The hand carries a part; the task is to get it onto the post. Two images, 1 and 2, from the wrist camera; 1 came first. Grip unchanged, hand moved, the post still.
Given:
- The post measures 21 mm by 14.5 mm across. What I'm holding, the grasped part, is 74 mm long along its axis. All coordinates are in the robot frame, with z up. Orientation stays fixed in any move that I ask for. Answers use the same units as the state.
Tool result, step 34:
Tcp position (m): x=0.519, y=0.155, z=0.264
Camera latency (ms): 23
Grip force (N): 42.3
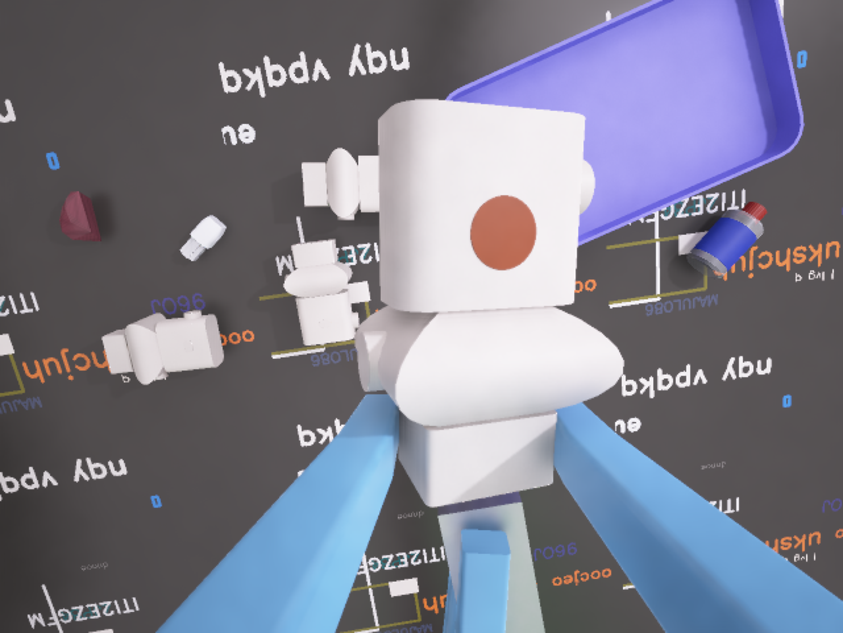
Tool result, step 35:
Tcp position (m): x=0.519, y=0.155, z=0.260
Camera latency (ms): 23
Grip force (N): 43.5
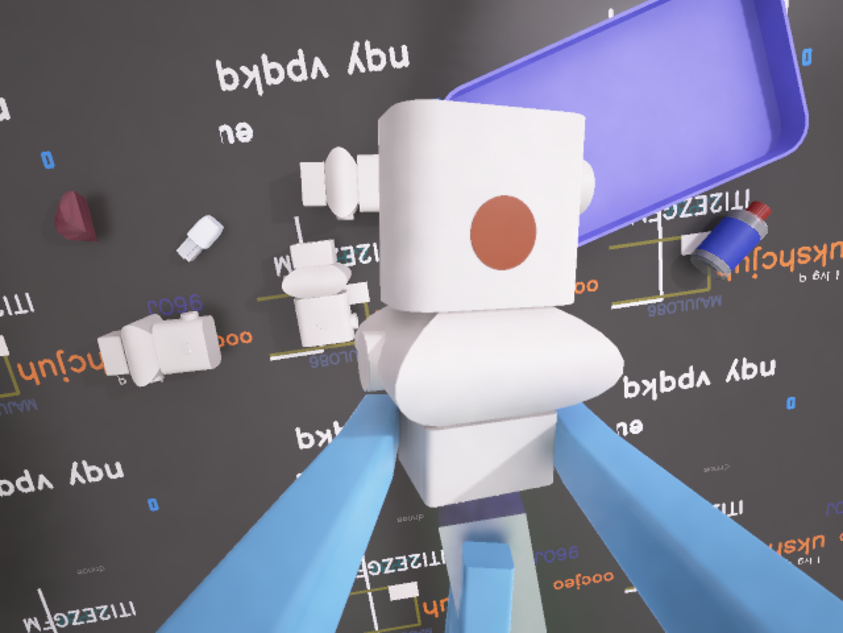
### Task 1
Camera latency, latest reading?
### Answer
23 ms
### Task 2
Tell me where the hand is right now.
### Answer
x=0.519, y=0.155, z=0.260
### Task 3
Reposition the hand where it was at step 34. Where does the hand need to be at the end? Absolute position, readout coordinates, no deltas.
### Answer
x=0.519, y=0.155, z=0.264
